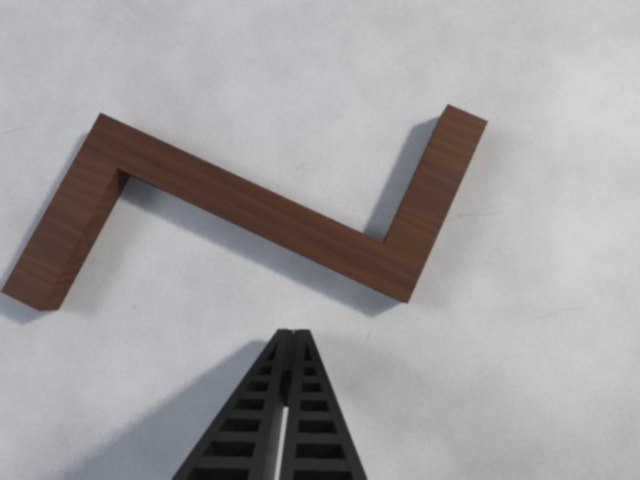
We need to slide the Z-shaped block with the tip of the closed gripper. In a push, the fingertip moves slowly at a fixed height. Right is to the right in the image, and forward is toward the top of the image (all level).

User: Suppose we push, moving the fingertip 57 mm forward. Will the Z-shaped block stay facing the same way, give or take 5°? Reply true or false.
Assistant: false
